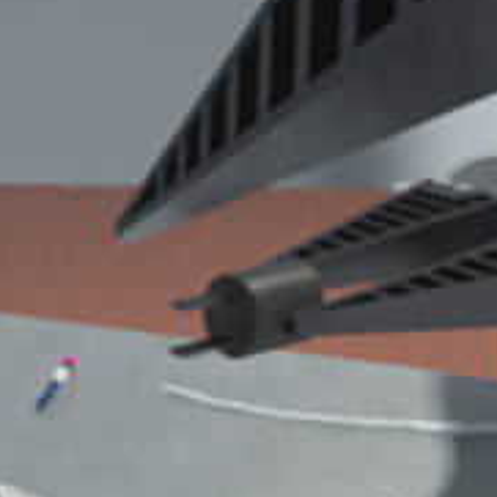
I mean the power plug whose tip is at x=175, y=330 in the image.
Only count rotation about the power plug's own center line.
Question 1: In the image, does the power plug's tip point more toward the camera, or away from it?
toward
